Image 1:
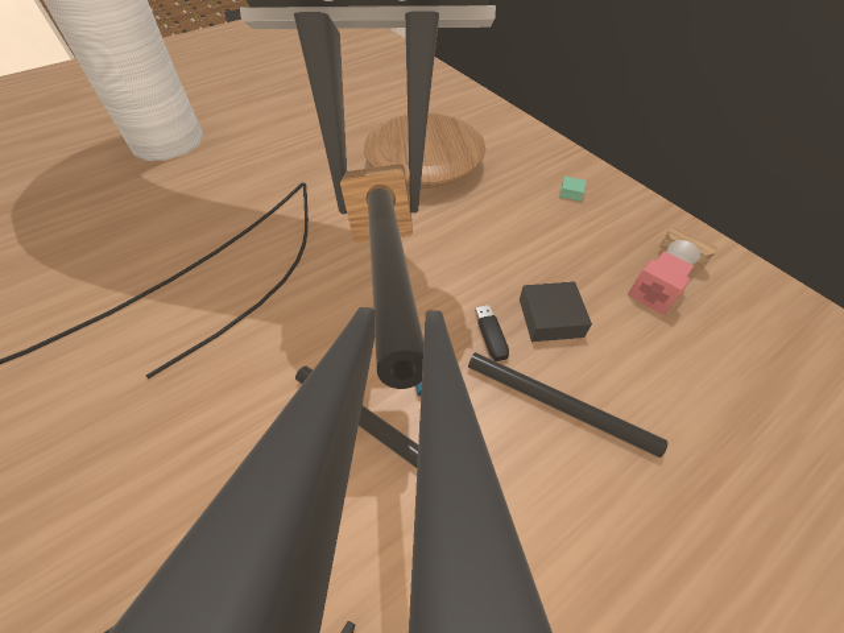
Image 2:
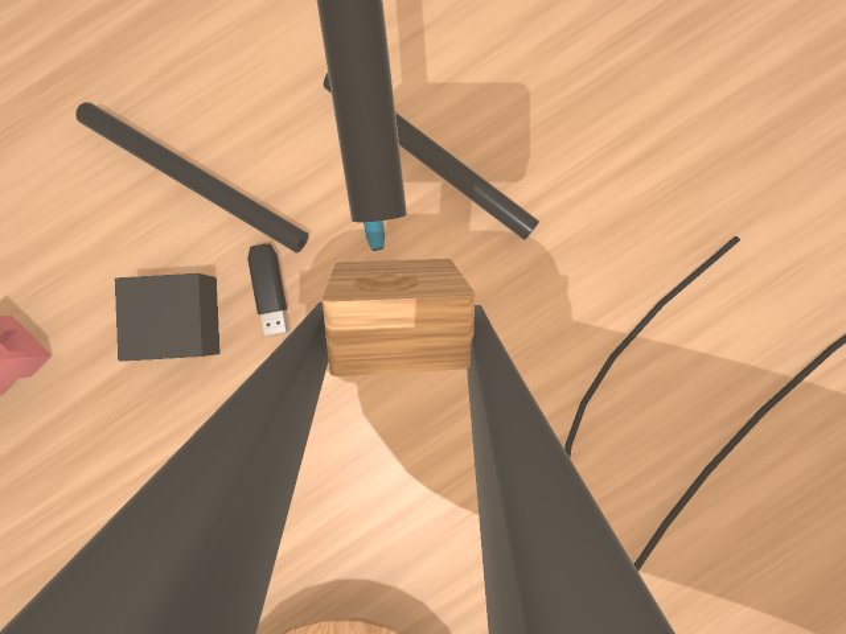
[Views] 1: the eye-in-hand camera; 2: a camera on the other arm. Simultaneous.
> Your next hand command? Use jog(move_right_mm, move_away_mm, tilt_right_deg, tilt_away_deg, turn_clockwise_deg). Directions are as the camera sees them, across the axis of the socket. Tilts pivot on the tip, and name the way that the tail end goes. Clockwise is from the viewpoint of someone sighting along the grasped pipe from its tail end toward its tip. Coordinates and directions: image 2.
jog(1.0, 4.0, 5, -1, 0)
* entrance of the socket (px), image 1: (381, 199)
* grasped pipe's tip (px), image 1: (380, 200)
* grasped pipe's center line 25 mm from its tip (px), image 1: (382, 216)
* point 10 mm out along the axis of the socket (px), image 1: (380, 204)
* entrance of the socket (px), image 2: (386, 282)
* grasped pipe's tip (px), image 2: (379, 217)
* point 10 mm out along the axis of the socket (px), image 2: (384, 242)
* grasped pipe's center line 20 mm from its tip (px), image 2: (366, 121)
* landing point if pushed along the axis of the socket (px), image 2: (382, 287)
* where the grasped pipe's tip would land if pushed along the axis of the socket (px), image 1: (381, 191)
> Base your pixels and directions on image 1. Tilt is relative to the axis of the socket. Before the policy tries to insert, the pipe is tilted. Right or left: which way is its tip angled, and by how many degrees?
Left, 5.3 degrees
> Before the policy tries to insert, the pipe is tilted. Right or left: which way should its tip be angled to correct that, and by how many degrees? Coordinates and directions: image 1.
Right, 5.3 degrees
